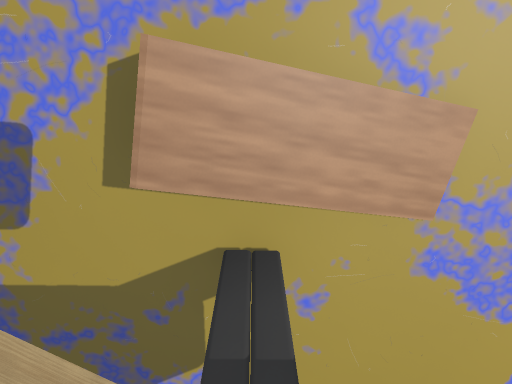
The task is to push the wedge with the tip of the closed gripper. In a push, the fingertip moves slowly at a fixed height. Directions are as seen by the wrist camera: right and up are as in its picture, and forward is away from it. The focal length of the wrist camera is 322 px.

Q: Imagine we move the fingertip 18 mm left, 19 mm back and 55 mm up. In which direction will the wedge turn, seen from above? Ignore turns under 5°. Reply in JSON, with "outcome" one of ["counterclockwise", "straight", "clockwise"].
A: {"outcome": "clockwise"}

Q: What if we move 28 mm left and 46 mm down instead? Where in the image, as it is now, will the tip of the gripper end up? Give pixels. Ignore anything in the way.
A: (185, 374)
